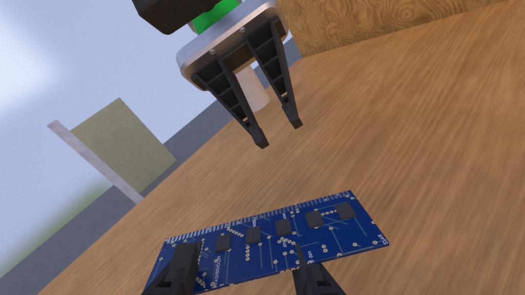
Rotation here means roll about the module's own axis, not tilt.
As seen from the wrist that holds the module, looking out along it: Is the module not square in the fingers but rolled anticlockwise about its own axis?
Yes
